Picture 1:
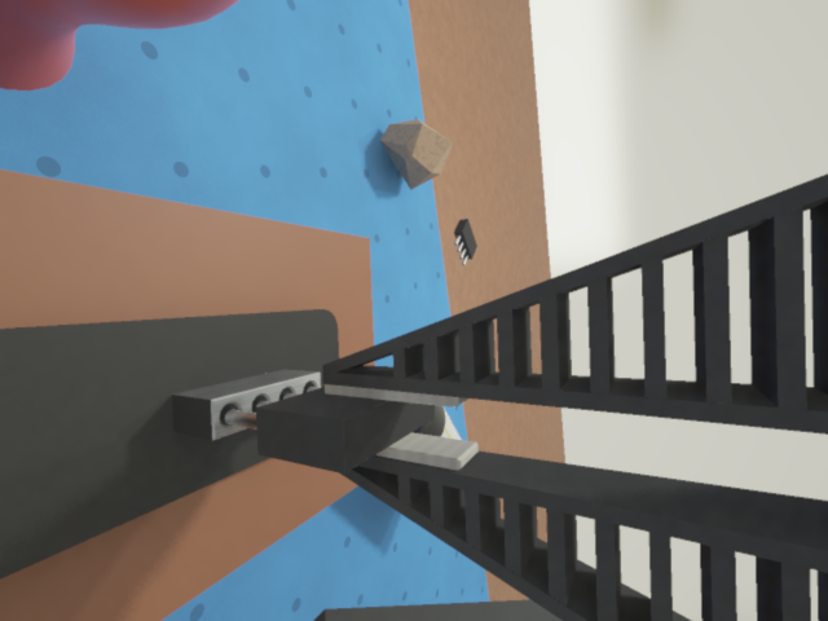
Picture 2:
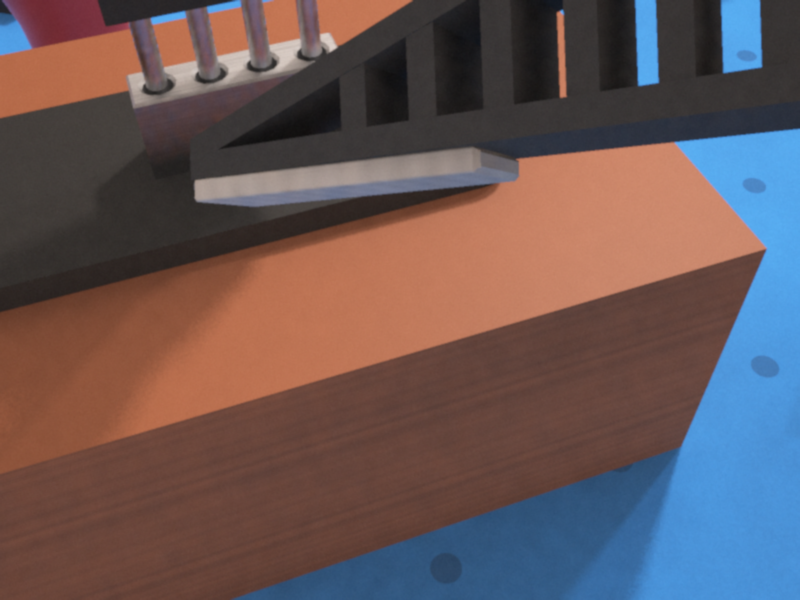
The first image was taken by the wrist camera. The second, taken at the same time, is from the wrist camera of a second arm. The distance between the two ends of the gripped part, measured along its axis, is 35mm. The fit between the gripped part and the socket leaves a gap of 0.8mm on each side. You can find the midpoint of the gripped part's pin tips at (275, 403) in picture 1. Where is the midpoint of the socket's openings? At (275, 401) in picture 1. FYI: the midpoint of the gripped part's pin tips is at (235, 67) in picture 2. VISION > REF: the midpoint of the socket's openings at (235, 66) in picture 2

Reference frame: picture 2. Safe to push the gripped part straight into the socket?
Yes. It's lined up and straight, so slide it straight in.
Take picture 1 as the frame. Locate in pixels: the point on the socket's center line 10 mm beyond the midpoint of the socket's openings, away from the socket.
(305, 405)
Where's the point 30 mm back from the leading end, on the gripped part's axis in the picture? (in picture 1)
(378, 416)
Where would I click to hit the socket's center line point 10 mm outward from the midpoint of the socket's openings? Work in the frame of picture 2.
(224, 7)
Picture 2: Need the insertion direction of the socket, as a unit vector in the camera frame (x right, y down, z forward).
[0.02, 0.65, 0.76]
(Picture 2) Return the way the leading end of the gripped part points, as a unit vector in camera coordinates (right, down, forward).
[0.02, 0.65, 0.76]
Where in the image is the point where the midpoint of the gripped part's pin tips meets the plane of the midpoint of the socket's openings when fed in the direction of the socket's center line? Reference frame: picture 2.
(236, 68)
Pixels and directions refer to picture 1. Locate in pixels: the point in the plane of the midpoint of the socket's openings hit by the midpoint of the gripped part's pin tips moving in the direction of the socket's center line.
(275, 403)
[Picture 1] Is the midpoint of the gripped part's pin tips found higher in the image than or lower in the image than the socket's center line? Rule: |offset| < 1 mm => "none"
none
